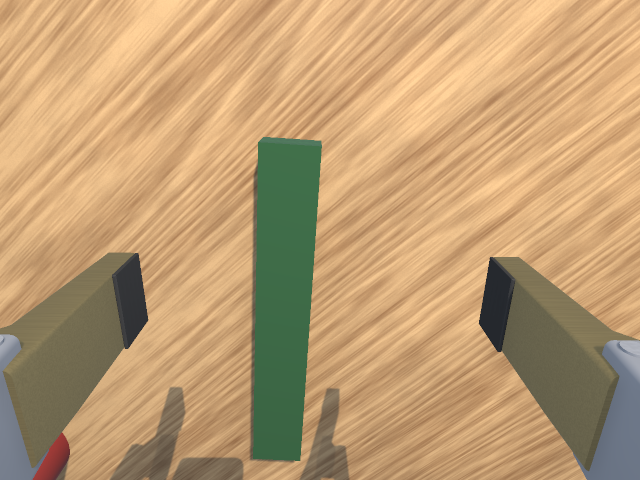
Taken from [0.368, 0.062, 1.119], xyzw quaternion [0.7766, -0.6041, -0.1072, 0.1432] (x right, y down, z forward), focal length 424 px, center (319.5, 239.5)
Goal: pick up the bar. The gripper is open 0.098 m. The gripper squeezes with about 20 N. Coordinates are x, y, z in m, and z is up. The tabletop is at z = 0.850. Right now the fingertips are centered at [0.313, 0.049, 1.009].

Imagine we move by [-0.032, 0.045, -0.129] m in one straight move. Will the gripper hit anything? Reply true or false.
false
